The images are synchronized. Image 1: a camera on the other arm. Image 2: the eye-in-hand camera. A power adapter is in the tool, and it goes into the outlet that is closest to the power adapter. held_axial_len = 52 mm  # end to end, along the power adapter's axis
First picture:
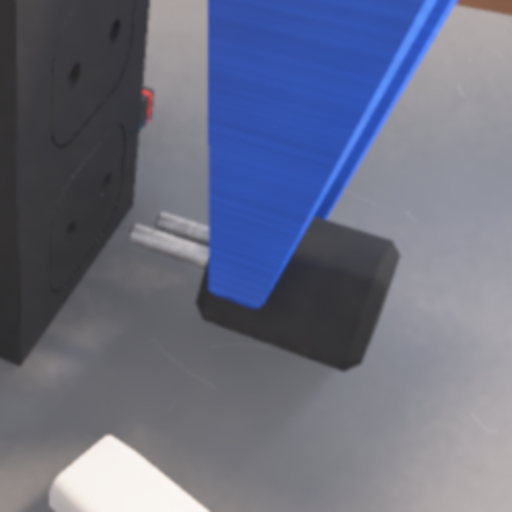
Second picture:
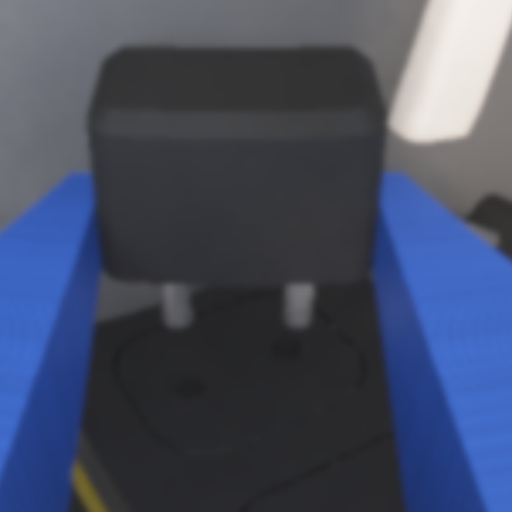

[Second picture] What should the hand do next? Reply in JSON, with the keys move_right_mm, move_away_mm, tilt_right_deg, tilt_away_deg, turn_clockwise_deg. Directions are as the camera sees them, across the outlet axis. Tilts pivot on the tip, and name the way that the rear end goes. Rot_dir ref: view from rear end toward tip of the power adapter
{"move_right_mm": 0.3, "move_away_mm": 0.0, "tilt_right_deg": 0, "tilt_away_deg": 0, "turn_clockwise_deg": -29}
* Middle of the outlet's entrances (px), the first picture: (88, 207)
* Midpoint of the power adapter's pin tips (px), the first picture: (145, 226)
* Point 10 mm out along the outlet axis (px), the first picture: (129, 221)
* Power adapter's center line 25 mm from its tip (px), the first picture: (254, 263)
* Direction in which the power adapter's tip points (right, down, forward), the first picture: [-0.87, -0.30, 0.39]
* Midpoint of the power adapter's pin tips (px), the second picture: (237, 321)
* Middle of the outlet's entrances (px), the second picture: (239, 368)
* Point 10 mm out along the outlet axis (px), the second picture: (239, 335)
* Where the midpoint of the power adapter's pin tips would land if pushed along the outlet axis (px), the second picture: (237, 368)
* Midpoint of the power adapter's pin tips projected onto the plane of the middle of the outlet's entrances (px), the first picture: (89, 207)
